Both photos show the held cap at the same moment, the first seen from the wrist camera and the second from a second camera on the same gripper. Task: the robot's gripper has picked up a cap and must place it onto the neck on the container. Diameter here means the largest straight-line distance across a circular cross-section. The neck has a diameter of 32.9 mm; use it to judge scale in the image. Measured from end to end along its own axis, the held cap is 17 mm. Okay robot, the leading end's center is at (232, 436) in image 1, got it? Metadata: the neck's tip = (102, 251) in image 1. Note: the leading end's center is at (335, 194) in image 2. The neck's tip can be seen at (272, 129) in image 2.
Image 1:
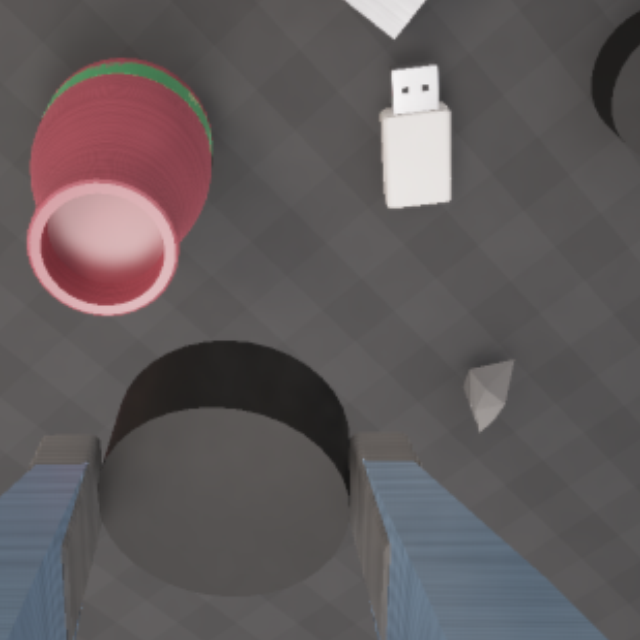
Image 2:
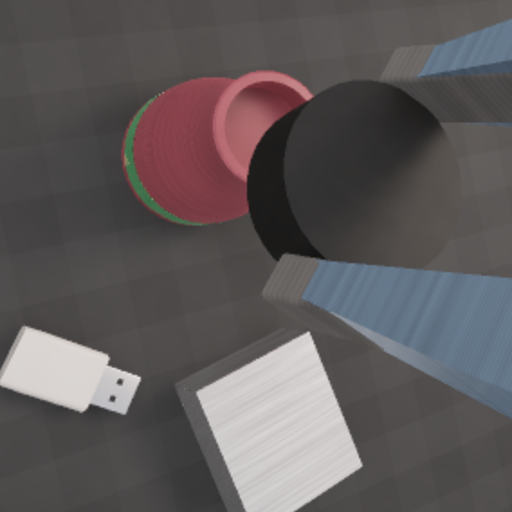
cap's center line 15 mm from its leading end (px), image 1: (223, 498)
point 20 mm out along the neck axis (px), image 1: (92, 294)
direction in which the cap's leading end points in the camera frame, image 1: [0.09, -0.56, 0.82]
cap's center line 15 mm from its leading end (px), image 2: (372, 180)
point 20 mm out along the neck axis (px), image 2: (302, 118)
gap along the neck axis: 67.5 mm
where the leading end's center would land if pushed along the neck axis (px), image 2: (219, 213)
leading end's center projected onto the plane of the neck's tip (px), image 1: (229, 253)
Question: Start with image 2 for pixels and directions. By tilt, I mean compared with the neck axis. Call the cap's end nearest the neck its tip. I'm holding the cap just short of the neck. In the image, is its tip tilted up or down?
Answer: Down
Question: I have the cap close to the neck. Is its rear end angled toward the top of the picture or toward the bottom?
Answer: Top
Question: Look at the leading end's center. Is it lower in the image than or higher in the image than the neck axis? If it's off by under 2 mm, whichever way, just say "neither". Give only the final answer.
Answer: lower
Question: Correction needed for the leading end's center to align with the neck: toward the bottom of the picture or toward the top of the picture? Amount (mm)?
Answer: up, 18.2 mm
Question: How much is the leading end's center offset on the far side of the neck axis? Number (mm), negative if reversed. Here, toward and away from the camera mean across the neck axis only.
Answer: -20.7
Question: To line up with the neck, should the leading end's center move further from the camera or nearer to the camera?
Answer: further
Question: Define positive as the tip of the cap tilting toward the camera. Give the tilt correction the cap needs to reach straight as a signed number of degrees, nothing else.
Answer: -2.6
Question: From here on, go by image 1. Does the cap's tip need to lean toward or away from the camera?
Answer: It needs to lean away from the camera.
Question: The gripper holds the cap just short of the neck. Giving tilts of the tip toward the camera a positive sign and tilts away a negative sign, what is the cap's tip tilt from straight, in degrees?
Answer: +3.2°
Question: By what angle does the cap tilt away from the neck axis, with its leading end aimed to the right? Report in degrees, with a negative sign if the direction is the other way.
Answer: 5.5
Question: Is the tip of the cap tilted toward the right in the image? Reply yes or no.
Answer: yes
